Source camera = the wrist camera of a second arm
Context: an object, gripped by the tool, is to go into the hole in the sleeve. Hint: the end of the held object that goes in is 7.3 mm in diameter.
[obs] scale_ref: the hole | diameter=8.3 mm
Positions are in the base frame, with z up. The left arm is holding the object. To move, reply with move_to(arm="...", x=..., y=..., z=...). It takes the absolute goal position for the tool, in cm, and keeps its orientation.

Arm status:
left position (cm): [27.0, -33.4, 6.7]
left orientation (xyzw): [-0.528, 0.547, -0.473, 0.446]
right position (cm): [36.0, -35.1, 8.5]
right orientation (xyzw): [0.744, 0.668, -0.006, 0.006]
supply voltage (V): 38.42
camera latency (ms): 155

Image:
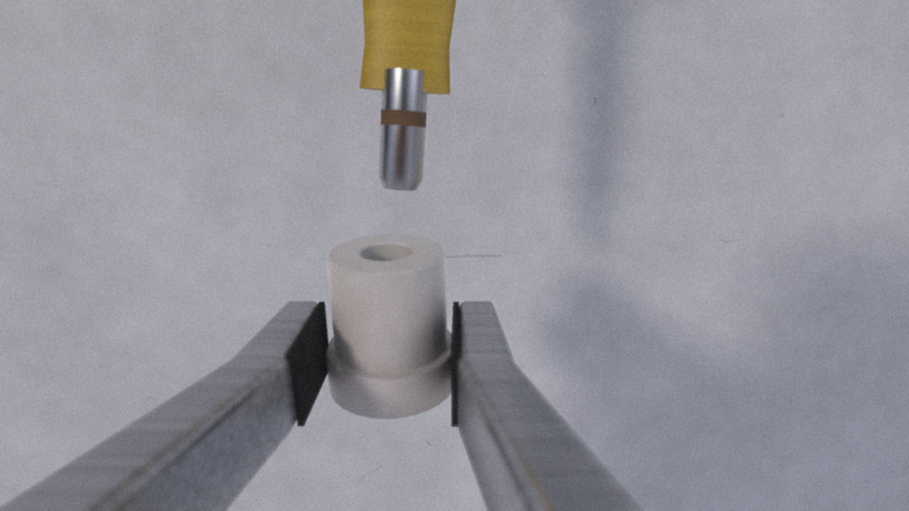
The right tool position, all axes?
[36.0, -35.1, 8.5]

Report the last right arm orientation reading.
[0.744, 0.668, -0.006, 0.006]

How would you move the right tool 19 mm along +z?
move_to(arm="right", x=36.0, y=-35.1, z=10.4)
